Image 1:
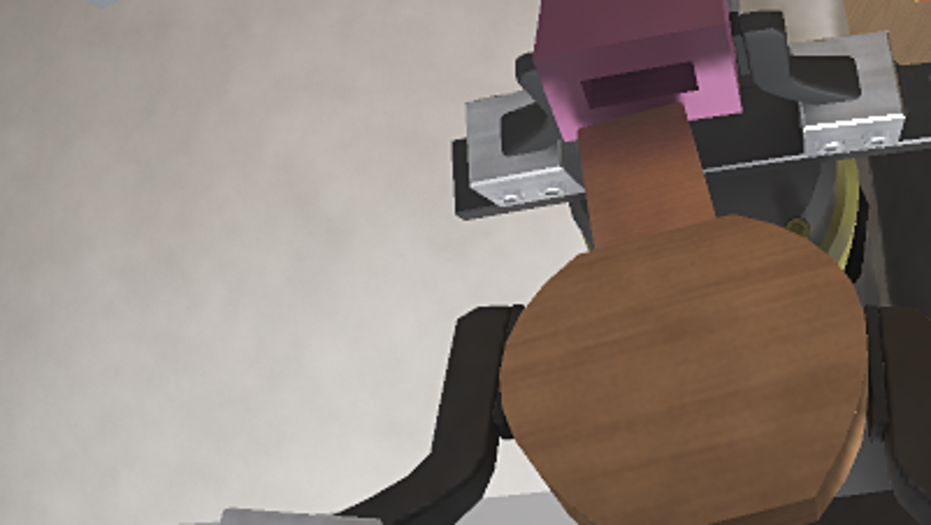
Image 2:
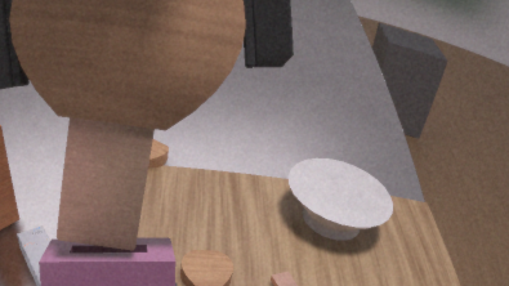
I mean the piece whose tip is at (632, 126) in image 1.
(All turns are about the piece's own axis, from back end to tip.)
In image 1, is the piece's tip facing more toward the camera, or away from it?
away
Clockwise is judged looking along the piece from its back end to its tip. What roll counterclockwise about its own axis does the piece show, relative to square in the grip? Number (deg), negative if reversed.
7
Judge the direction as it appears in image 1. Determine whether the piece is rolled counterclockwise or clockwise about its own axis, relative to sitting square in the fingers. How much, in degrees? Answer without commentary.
counterclockwise, 7°
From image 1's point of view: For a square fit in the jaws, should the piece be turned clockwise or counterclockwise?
clockwise
